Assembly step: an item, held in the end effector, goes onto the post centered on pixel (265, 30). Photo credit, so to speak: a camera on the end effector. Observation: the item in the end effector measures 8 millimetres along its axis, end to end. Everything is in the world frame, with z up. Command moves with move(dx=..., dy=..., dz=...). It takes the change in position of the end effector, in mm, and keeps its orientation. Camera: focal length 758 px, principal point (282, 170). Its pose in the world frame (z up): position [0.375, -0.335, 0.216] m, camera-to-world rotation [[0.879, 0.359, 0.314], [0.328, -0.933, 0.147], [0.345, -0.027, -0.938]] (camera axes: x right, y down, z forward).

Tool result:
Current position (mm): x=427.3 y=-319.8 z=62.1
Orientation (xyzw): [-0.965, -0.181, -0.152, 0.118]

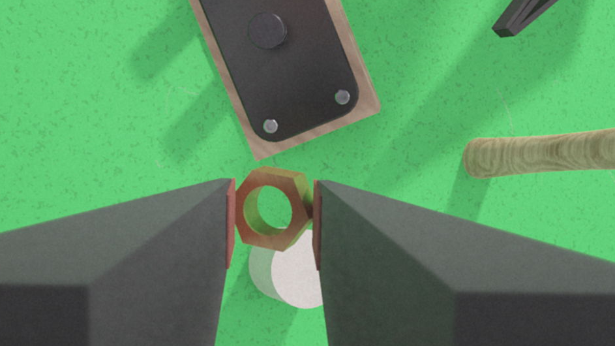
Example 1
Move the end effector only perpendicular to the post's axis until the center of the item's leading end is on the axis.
move(dx=-20.9, dy=33.4, dz=4.0)
